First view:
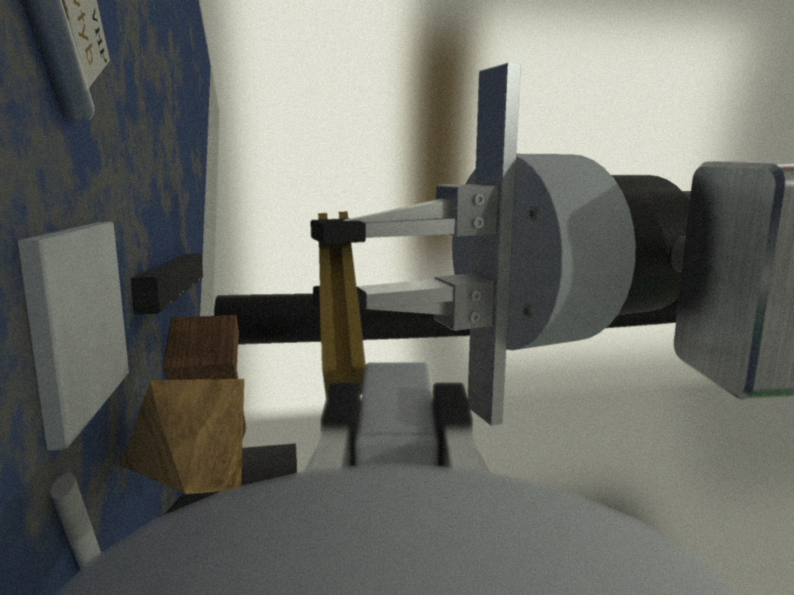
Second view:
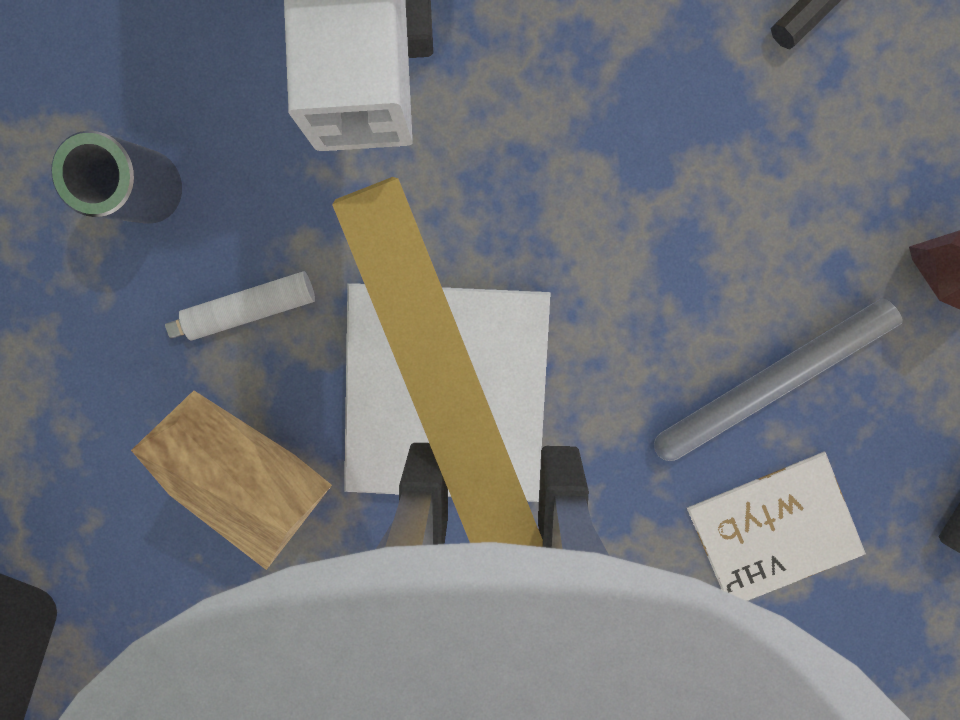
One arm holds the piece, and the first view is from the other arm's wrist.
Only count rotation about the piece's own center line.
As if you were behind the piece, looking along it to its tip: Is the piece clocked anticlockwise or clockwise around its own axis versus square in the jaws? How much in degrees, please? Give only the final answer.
Clockwise, 4 degrees
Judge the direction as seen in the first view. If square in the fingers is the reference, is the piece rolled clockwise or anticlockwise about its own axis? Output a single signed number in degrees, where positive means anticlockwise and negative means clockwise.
4
